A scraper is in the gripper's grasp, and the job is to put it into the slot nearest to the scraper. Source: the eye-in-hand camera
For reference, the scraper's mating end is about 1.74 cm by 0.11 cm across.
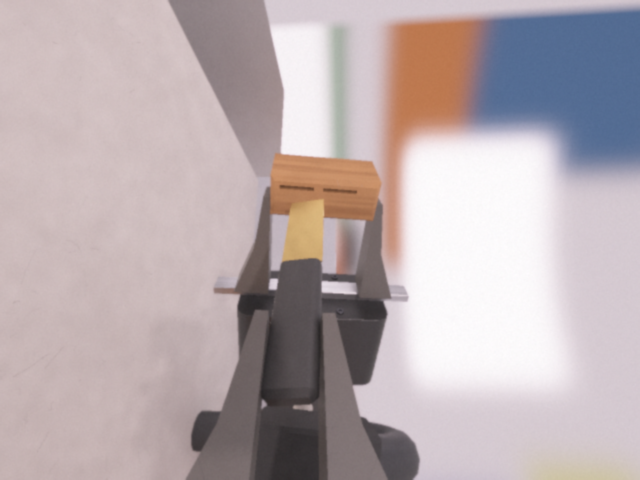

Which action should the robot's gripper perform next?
Tilt the scraper's rear end 3° right and 5° to the near side, pivoting on its tip. Turn it 15° clockwise, as seen from its rear end. Move the scraper 5.9 mm left and 3.6 mm to the near side. Then guide it straight in.
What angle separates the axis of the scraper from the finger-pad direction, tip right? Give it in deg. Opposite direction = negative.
3
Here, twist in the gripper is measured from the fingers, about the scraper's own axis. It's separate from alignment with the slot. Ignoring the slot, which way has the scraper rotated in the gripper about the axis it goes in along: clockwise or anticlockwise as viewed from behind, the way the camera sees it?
anticlockwise
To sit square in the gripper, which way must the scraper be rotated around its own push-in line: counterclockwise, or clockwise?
It must be rotated clockwise, by 15 degrees.
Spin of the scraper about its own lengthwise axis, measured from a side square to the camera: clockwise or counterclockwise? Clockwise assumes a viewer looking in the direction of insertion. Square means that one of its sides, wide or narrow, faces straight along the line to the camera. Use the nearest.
Counterclockwise
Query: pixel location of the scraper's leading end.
[307, 201]
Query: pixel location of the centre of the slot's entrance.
[296, 188]
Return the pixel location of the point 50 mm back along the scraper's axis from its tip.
[301, 270]
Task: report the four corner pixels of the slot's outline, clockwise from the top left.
[279, 184], [314, 187], [313, 191], [279, 188]
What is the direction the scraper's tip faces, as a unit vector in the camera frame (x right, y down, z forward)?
[0.02, -0.65, 0.76]
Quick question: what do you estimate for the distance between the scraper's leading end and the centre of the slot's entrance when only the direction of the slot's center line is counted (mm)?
8.0 mm
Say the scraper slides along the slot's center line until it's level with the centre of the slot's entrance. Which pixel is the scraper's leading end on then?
[307, 194]
